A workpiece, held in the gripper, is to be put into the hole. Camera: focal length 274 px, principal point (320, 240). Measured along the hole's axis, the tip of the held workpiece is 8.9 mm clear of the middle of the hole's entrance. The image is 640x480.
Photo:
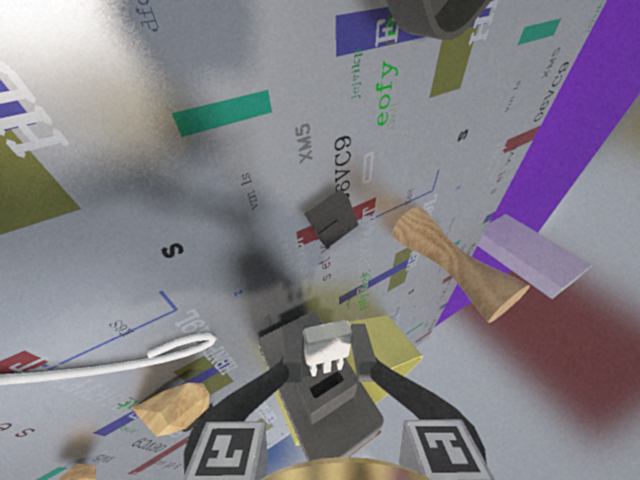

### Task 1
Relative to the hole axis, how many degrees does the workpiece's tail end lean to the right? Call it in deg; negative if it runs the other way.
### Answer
1

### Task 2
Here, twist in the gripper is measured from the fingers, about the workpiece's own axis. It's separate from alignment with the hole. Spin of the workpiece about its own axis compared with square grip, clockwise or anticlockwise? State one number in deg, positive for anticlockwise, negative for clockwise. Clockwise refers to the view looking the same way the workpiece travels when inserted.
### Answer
13

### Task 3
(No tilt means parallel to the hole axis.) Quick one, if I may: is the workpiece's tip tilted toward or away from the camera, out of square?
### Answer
Toward

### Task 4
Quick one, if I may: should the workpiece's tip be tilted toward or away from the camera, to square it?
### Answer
Away

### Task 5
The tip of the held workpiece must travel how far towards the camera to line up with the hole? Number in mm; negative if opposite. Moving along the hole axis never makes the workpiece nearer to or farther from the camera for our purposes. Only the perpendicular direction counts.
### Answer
5.5

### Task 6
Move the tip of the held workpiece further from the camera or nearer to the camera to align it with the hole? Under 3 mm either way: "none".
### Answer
Nearer

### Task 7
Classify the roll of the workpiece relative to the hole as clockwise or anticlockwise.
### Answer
Clockwise

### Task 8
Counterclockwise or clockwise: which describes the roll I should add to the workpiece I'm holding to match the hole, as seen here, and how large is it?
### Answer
Counterclockwise, 17°.
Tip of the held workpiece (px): (325, 367)
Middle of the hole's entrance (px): (326, 383)
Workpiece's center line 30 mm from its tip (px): (327, 341)
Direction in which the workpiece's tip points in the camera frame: [-0.01, 0.73, 0.68]
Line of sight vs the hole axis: 18 degrees
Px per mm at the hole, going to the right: 1.8
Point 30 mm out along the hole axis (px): (327, 362)
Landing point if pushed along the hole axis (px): (325, 373)
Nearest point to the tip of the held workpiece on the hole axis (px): (326, 378)
